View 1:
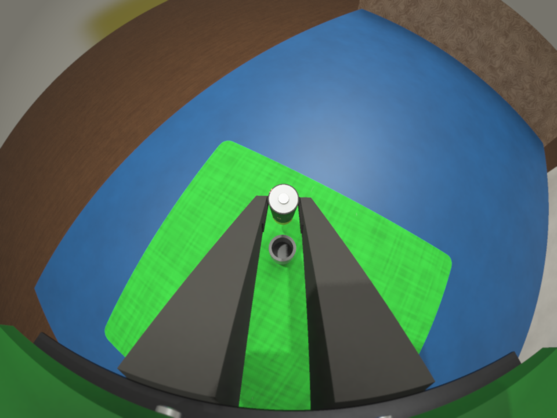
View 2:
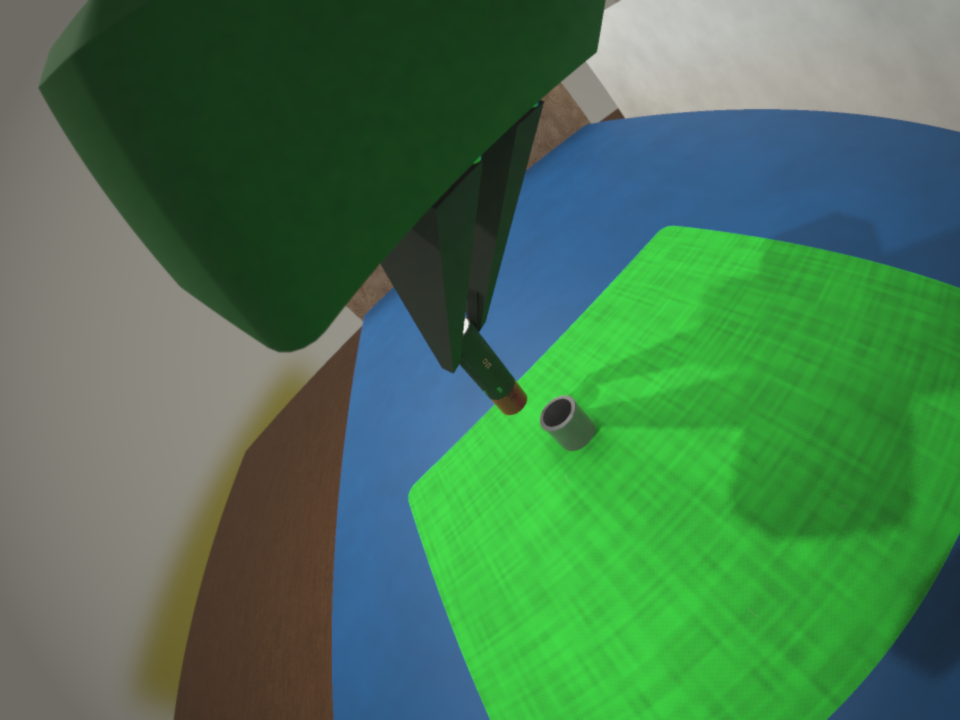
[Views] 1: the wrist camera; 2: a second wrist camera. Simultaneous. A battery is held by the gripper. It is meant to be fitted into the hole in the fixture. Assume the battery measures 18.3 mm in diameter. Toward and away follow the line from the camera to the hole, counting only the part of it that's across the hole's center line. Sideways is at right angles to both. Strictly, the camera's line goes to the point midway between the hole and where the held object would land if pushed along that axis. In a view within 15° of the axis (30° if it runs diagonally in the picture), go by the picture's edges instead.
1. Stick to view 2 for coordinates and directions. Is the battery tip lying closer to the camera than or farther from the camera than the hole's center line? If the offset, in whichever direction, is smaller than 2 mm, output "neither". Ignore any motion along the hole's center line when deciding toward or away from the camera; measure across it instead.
Farther

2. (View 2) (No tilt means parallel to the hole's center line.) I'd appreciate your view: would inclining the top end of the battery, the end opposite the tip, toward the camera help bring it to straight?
No

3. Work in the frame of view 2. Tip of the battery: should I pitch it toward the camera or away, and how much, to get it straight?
Toward, 9.5°
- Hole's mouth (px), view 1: (282, 247)
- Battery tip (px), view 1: (282, 214)
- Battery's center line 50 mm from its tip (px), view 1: (283, 203)
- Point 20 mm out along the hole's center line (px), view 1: (282, 243)
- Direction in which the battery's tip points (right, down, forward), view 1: [0.01, 0.16, 0.99]
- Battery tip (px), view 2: (513, 402)
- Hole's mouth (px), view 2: (557, 412)
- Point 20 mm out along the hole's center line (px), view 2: (537, 391)
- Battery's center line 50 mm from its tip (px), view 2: (469, 349)
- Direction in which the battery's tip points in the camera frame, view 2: [0.50, 0.61, 0.61]
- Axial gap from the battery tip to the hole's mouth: 9 mm
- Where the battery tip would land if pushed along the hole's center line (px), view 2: (522, 410)
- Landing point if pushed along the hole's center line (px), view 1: (282, 217)

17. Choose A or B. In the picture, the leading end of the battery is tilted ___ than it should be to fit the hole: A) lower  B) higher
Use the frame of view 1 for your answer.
B

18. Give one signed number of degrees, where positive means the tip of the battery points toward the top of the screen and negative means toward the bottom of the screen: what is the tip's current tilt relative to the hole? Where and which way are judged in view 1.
10.7
